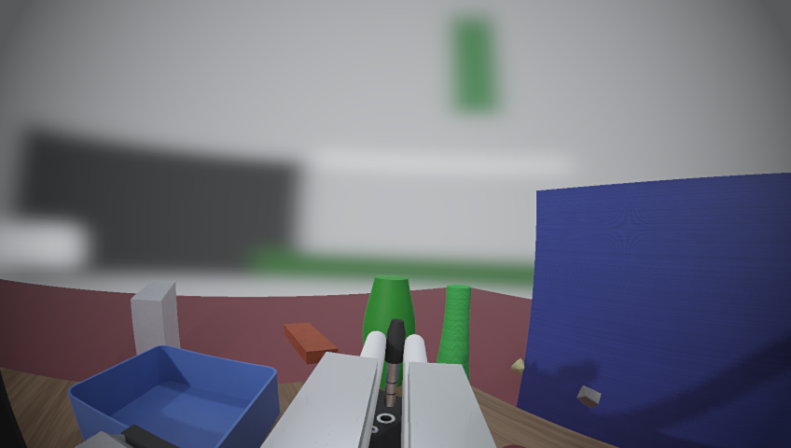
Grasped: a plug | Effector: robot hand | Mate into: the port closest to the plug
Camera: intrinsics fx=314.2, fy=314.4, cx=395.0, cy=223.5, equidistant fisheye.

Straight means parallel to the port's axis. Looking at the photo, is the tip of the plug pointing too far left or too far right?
It's pointing too far left.

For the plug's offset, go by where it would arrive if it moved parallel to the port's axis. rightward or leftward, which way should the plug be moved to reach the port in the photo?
leftward

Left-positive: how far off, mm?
-2 mm
